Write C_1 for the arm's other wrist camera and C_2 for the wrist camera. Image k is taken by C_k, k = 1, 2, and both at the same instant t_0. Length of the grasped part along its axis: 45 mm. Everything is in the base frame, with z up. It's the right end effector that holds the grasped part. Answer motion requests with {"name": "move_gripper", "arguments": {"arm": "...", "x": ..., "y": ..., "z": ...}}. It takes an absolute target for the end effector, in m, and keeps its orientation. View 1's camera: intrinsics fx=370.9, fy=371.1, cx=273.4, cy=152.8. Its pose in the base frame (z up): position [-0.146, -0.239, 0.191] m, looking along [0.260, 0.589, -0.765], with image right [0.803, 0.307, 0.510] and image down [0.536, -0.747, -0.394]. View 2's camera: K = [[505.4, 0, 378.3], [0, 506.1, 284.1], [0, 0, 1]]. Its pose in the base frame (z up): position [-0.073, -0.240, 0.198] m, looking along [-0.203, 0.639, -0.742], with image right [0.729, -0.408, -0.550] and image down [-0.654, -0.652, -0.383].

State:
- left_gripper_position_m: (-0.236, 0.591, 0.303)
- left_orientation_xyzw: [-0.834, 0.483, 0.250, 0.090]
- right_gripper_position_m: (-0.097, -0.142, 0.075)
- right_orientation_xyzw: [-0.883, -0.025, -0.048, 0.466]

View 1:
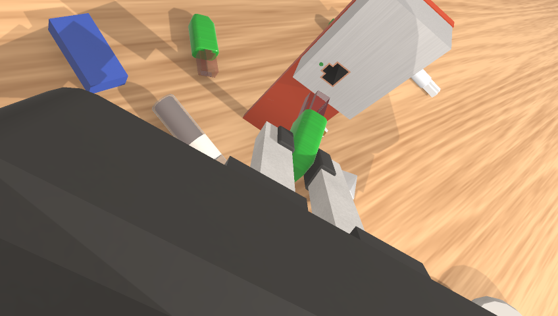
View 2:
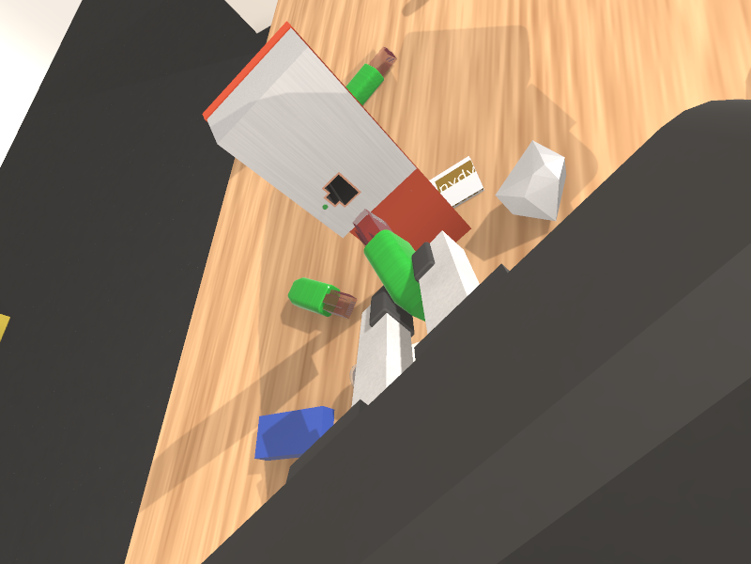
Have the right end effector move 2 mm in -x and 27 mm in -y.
{"name": "move_gripper", "arguments": {"arm": "right", "x": -0.099, "y": -0.169, "z": 0.075}}
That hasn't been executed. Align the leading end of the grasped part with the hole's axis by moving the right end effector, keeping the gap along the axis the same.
{"name": "move_gripper", "arguments": {"arm": "right", "x": -0.097, "y": -0.142, "z": 0.084}}
